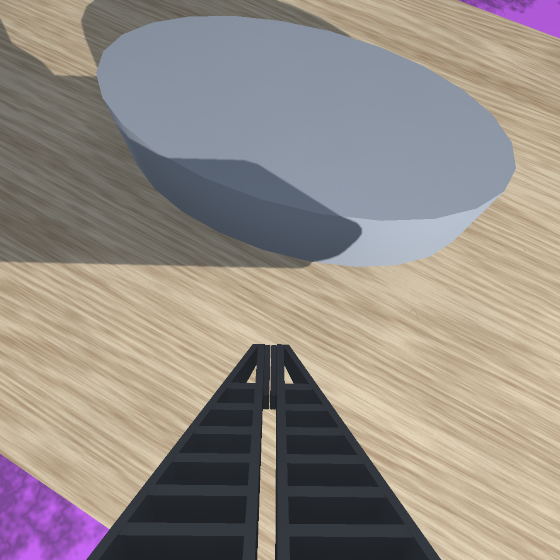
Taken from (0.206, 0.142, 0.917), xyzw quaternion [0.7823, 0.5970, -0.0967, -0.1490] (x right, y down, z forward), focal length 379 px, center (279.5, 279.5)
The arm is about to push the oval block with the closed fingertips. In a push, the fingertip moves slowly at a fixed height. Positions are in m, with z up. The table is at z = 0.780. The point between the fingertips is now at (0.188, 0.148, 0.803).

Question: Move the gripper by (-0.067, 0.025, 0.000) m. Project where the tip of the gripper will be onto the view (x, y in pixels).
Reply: (287, 155)

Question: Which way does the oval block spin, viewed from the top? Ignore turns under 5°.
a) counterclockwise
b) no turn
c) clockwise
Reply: b

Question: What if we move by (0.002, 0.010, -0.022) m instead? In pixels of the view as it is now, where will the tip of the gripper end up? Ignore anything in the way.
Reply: (298, 361)
